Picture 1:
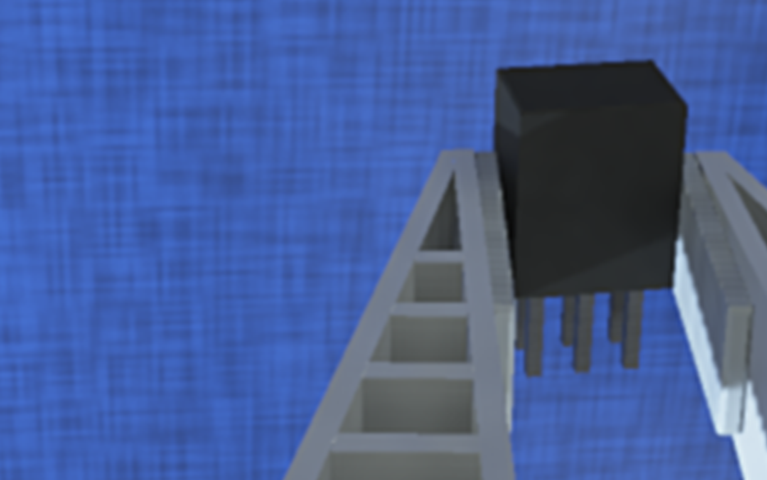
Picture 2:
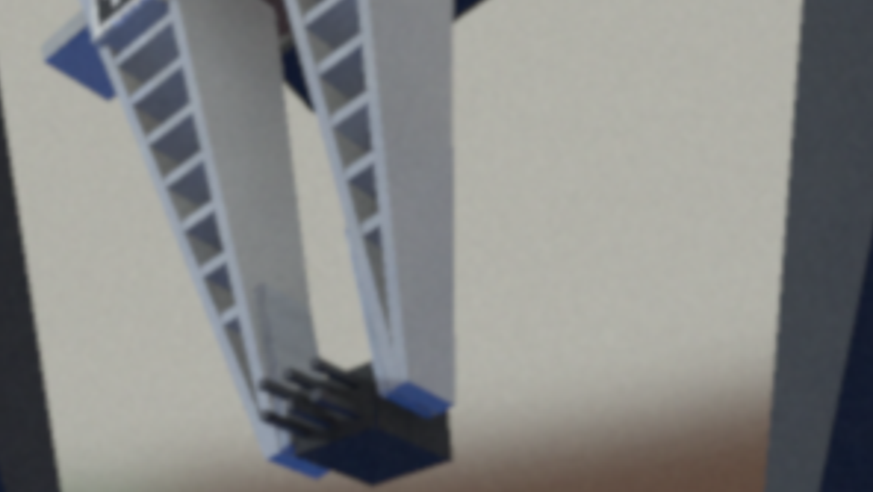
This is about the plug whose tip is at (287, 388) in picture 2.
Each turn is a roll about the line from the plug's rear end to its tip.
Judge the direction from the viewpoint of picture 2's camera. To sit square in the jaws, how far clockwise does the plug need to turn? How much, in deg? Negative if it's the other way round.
-9

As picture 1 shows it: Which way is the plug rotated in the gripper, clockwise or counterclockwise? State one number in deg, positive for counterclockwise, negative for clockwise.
9

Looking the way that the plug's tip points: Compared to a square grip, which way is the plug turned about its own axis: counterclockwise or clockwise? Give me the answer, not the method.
Counterclockwise
